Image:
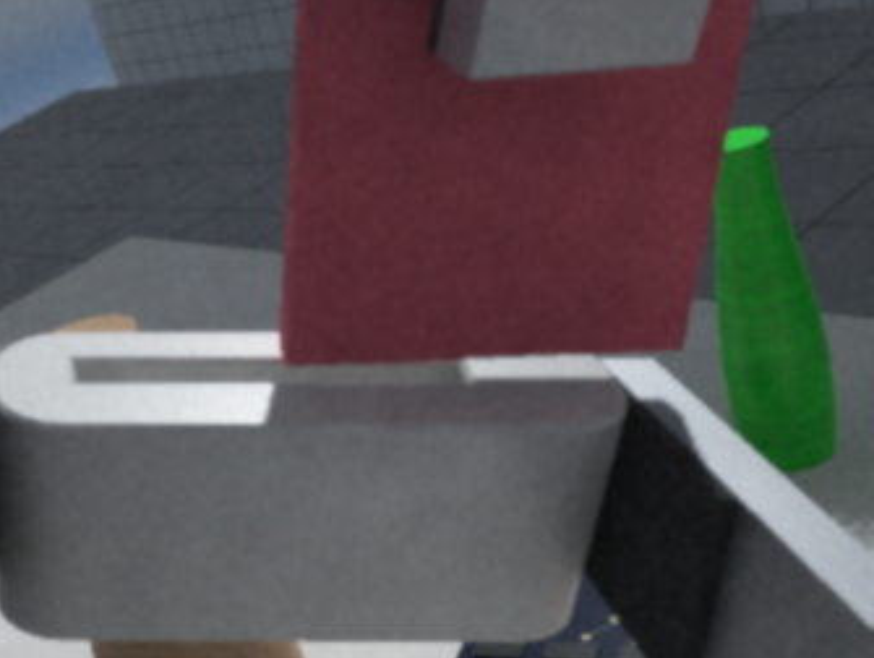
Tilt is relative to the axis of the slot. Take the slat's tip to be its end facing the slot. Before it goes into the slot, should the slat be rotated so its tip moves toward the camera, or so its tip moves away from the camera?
It should be rotated so its tip moves away from the camera.
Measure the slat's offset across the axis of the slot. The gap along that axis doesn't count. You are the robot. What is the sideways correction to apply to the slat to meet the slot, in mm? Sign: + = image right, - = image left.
-22.2 mm
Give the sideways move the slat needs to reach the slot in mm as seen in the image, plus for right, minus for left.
-22.2 mm
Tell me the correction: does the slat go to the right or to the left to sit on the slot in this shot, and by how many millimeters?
To the left, 22.2 millimeters
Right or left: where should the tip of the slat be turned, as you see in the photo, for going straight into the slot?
left
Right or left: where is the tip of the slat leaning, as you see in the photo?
right
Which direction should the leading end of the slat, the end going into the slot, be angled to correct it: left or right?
left
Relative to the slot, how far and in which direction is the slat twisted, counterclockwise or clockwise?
It's twisted 2.0° counterclockwise.
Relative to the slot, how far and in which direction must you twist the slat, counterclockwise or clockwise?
Twist it 2.0° clockwise.
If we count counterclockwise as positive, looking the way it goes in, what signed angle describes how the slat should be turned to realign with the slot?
-2.0°
